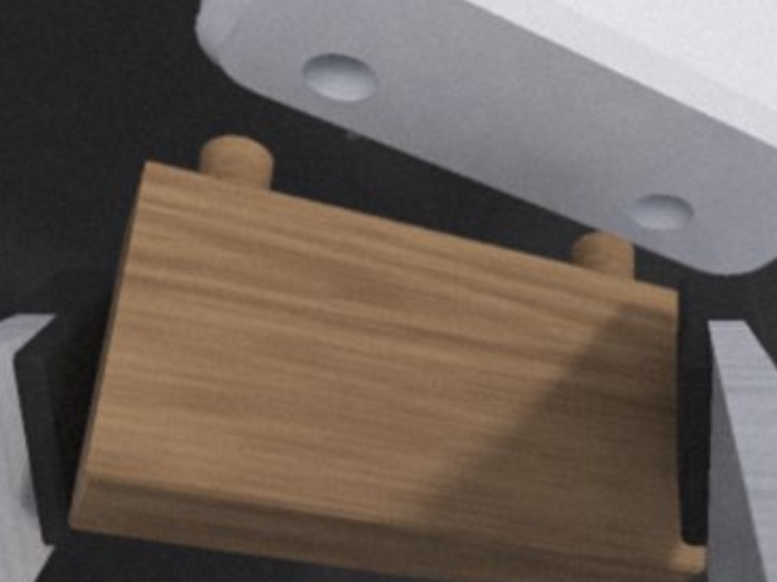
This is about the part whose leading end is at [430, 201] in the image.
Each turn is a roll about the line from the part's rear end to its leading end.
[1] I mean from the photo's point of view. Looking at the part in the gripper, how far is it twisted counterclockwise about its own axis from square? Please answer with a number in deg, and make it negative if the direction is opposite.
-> -25
